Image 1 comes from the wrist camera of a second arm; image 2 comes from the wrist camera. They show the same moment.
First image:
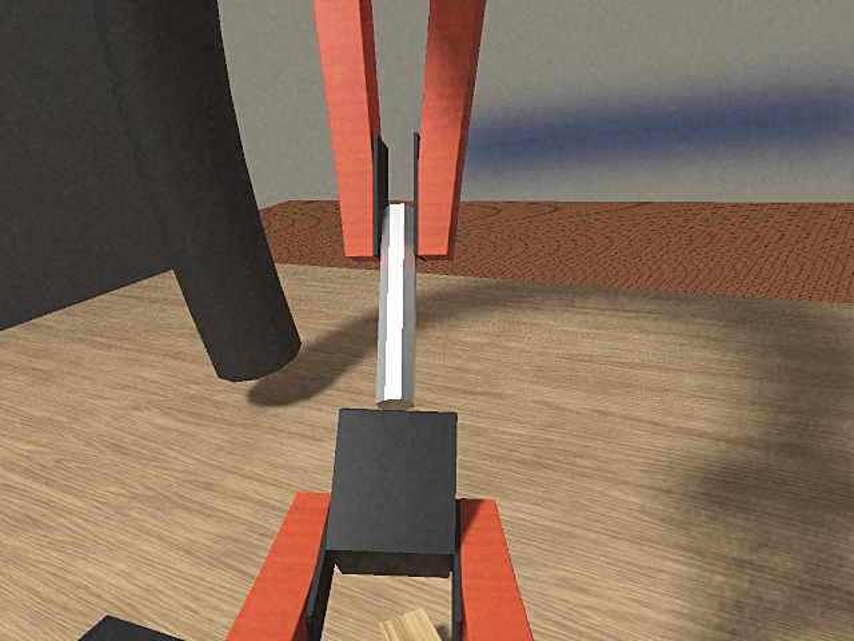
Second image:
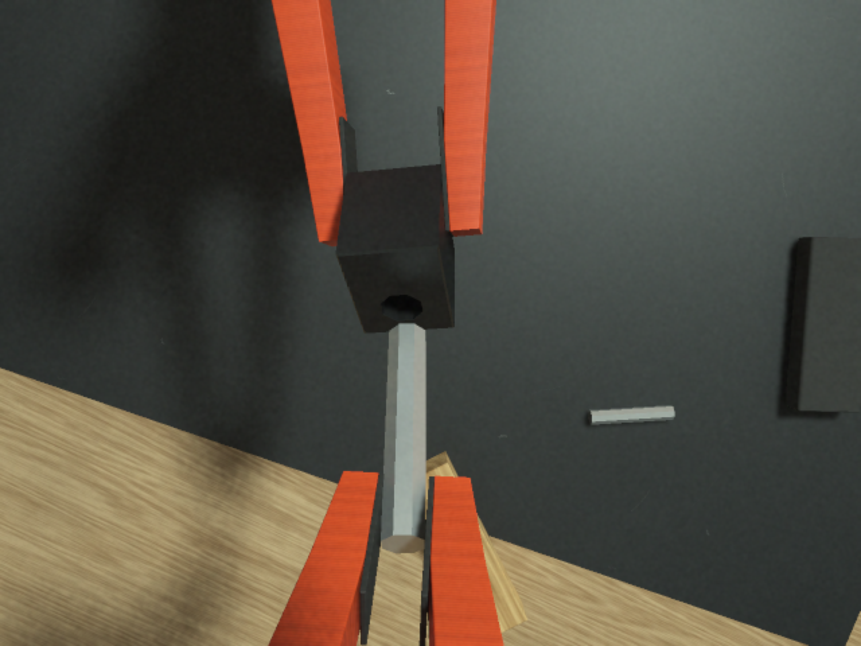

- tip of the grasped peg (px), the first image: [395, 405]
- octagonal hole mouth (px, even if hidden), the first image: [401, 441]
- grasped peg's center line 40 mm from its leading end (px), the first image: [399, 215]
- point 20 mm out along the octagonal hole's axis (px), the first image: [407, 338]
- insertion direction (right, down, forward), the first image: [-0.04, 0.89, -0.46]
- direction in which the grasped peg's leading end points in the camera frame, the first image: [0.00, 0.91, -0.41]
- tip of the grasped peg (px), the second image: [407, 335]
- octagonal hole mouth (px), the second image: [401, 308]
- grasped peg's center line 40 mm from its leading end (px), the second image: [403, 541]
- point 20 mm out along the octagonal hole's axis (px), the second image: [396, 397]
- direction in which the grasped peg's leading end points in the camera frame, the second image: [-0.01, -0.77, 0.64]
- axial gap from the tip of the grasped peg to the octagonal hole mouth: 6.6 mm
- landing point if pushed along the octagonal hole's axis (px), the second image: [409, 307]
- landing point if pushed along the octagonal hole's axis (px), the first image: [393, 440]

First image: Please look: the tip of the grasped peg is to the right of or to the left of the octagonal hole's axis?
left

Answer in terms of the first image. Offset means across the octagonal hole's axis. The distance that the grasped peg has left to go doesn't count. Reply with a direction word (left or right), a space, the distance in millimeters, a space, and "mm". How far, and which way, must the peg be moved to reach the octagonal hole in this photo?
right 1.4 mm

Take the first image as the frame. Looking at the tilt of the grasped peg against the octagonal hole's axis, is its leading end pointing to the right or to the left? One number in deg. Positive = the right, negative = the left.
2

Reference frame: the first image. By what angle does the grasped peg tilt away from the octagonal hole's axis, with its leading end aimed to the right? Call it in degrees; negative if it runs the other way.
2

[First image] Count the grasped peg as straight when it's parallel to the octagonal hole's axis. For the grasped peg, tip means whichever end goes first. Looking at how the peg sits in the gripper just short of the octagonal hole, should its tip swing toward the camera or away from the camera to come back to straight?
Its tip should swing 3° toward the camera.

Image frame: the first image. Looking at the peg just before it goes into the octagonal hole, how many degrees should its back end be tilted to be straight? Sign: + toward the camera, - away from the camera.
-3°

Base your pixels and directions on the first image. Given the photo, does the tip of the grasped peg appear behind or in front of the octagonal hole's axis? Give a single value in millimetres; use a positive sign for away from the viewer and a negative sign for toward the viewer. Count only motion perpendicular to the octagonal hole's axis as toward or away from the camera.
0.0

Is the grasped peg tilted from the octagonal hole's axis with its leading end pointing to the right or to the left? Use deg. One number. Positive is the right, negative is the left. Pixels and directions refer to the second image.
-1
